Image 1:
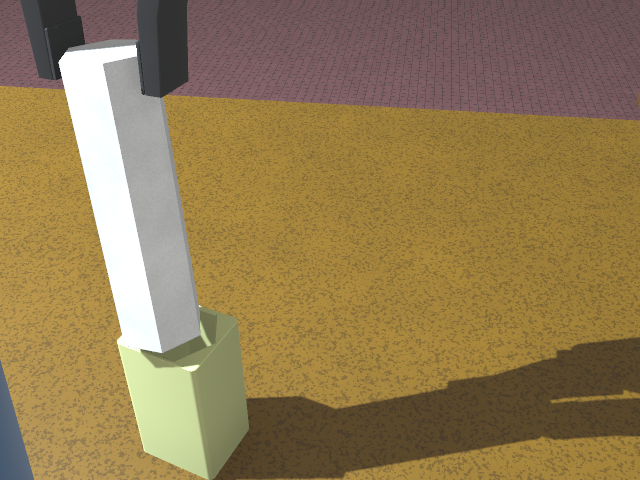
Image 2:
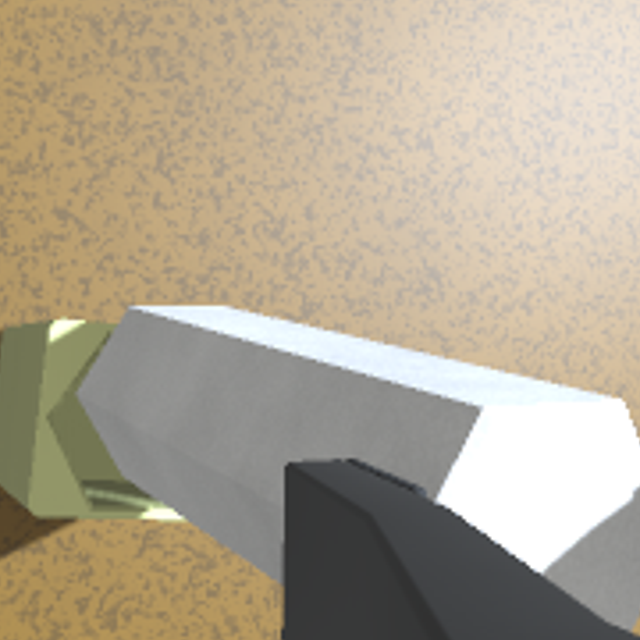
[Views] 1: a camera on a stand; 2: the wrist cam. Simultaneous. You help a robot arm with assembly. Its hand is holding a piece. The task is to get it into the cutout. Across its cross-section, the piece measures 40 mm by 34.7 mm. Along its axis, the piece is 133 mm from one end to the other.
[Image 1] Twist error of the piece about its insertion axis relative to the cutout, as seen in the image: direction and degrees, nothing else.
counterclockwise 6°
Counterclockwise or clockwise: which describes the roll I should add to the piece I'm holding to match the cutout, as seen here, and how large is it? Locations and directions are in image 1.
Clockwise, 6°.
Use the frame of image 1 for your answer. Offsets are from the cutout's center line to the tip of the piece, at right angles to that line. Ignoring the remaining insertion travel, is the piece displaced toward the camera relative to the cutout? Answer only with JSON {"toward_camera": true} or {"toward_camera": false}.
{"toward_camera": true}
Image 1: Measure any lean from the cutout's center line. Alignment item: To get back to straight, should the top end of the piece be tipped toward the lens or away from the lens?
The top end should be tipped 9° toward the lens.
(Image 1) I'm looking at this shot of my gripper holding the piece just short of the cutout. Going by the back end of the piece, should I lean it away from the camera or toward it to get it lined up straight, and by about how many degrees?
Toward the camera, 9°
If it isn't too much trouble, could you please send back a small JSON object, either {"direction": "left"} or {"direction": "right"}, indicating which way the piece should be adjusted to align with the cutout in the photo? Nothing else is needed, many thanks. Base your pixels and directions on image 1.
{"direction": "right"}
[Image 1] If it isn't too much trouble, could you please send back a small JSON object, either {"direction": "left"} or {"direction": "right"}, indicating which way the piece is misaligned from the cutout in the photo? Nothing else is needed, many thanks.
{"direction": "left"}
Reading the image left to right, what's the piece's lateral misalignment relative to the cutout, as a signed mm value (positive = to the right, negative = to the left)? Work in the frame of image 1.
-6.6 mm
